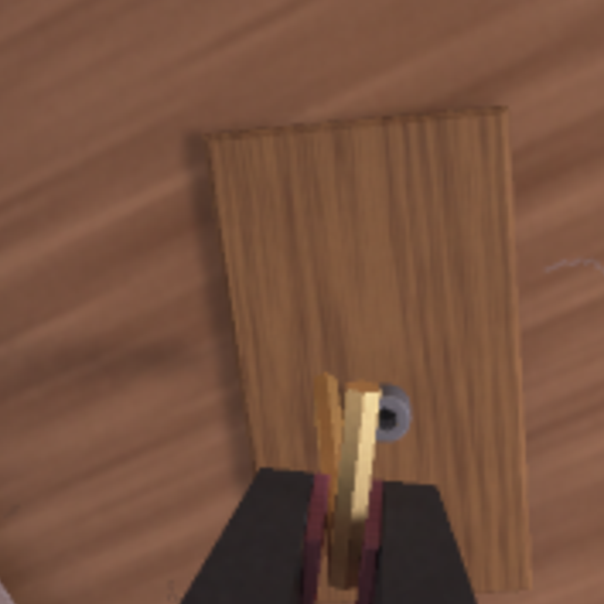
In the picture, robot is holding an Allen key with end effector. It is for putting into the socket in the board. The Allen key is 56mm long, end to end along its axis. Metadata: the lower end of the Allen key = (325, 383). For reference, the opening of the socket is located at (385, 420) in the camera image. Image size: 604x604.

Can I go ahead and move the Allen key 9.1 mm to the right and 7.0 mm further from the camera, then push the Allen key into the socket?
No. Tilt the Allen key's back end 5° to the left, pivoting on its tip. Twist it 11° anticlockwise, as seen from its back end. Then make that move, and guide it straight in.
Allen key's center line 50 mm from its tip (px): (342, 545)
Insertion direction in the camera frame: [0.03, -0.43, 0.90]
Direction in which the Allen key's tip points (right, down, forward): [-0.07, -0.41, 0.91]
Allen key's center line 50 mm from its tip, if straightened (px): (295, 550)
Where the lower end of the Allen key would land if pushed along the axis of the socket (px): (327, 368)
